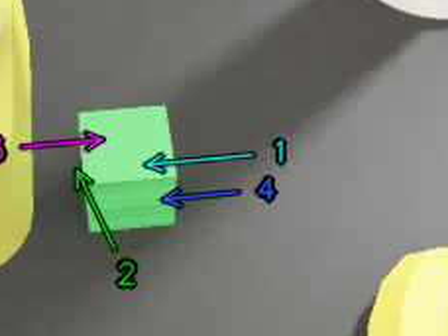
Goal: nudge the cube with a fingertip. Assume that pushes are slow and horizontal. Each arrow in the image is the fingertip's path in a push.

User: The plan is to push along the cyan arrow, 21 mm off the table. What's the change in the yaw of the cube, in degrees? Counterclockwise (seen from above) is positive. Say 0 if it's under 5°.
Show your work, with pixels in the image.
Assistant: The push goes from (252, 154) to (147, 164).
In the image, it goes mostly left.
The center of mass is at (127, 169).
The push's line passes through the center of mass.
Pushing left, through the center of mass, slides it with almost no turn.
Answer: 0
